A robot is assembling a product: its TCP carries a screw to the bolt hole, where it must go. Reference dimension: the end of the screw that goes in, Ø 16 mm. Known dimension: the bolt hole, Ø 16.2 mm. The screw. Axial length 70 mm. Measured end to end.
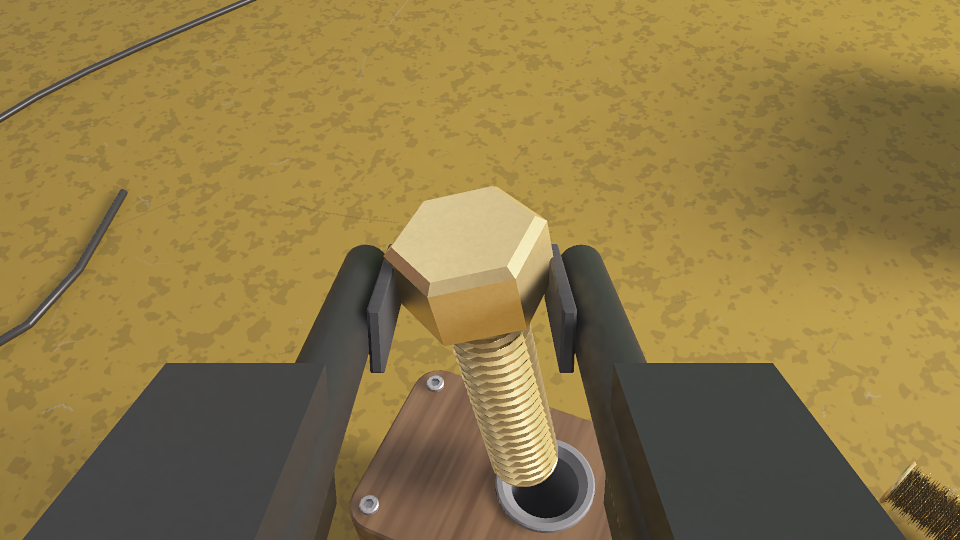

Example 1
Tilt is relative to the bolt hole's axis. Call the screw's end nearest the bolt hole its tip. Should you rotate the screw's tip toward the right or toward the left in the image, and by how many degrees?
Toward the left, 9.3°

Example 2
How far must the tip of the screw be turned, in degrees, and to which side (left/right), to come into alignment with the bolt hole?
9.3 degrees, left

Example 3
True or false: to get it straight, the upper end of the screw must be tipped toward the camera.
True

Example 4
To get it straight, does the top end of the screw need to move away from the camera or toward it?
Toward

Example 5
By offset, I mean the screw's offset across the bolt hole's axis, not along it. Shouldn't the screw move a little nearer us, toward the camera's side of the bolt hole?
Yes

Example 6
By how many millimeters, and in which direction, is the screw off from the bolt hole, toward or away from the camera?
1.8 mm away from the camera
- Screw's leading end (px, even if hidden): (525, 458)
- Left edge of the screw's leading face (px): (494, 459)
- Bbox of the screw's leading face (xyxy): [494, 432, 556, 486]
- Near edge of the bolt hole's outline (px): (544, 514)
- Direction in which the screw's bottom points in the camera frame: [0.19, 0.72, 0.67]
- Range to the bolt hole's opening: 18.9 cm
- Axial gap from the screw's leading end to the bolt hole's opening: 0.0078 m
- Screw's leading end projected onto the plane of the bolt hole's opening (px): (525, 473)
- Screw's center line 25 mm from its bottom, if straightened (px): (526, 402)
